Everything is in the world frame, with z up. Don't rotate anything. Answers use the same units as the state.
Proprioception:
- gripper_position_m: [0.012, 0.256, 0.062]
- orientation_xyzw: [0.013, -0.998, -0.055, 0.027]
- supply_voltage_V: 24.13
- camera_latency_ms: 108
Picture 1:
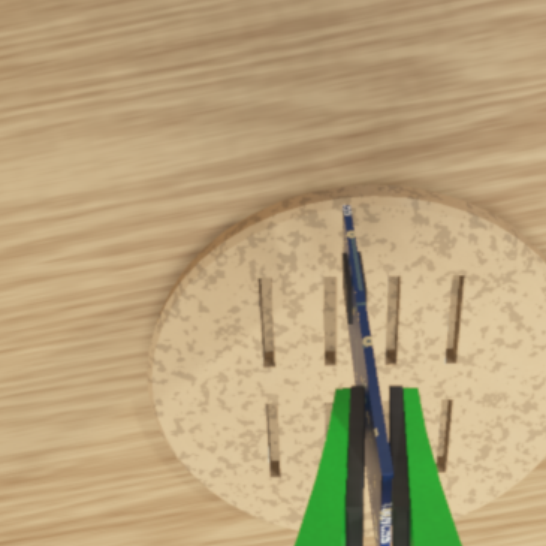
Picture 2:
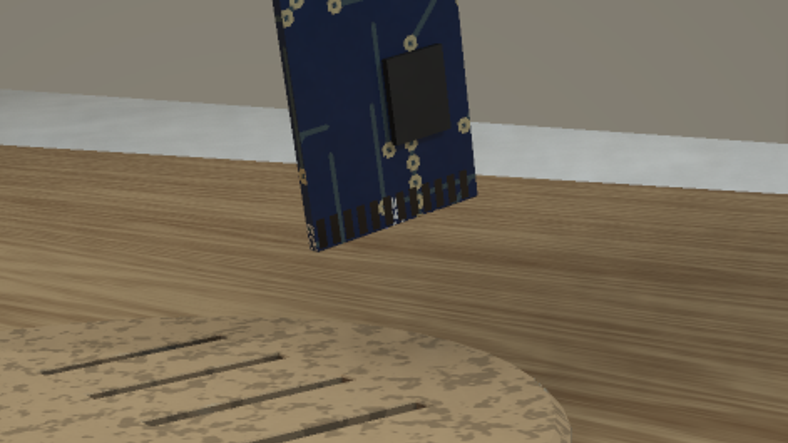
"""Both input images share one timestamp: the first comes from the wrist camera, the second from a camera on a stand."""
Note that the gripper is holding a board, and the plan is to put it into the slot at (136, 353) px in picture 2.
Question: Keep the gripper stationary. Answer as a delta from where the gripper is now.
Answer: [0.000, 0.000, 0.000]
